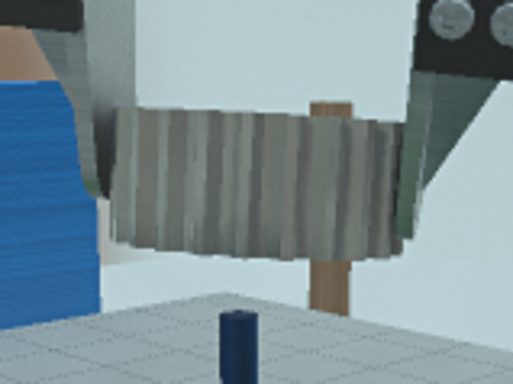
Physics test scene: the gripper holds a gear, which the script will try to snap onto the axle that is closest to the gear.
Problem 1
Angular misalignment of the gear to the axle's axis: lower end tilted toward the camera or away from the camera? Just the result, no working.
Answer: Toward

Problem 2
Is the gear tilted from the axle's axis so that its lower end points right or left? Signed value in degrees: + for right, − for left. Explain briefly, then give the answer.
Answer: Lower end at [256, 245]
20 mm back along its center line: [262, 123]
If it were straight, that would be at [255, 123]
The difference has a component of 6.9 px right
At about 6.11 px/mm, that's 6.9 / 6.11 = 1.1 mm
Its upper end leans asin(1.1 / 20) = 3° that way, so its lower end points left
Answer: -3

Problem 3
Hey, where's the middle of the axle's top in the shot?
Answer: [238, 314]

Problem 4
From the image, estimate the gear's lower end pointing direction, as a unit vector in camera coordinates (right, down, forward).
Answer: [-0.05, 0.98, 0.17]

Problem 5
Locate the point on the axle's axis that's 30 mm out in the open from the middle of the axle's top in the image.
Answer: [237, 138]

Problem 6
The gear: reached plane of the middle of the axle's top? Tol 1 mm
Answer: No

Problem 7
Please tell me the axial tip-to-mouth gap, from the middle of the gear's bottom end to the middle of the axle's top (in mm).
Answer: 12.5 mm

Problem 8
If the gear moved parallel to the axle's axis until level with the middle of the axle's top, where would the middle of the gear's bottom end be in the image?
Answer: [256, 318]
